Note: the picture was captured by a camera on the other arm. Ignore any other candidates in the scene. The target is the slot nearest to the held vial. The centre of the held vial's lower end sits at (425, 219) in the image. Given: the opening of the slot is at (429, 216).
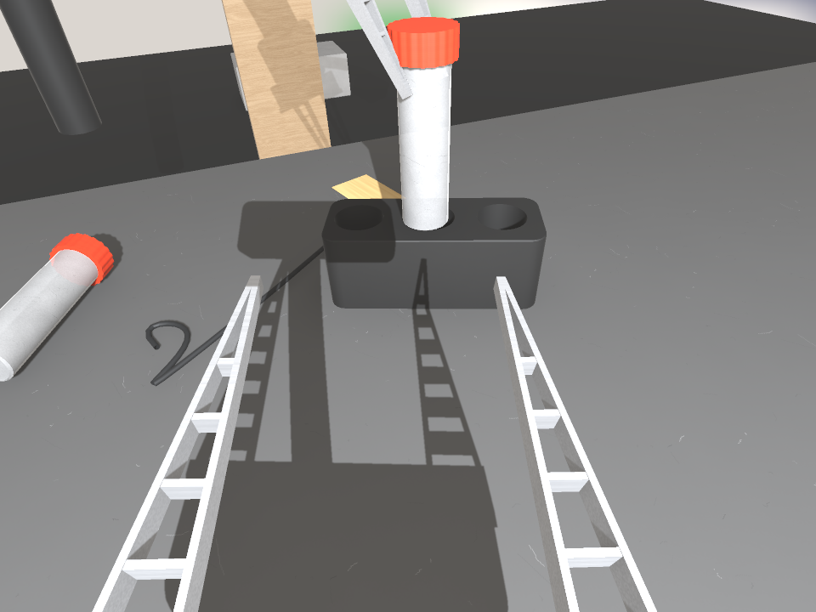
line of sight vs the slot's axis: 59.5°
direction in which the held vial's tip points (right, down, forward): [0.03, 0.76, 0.65]
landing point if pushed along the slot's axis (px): (425, 219)
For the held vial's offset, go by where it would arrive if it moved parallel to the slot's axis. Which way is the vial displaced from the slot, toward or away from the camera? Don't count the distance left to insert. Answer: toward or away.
toward
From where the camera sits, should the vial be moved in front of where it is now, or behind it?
behind
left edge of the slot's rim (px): (405, 217)
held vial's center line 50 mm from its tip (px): (424, 138)
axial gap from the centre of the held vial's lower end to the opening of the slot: 0.2 mm
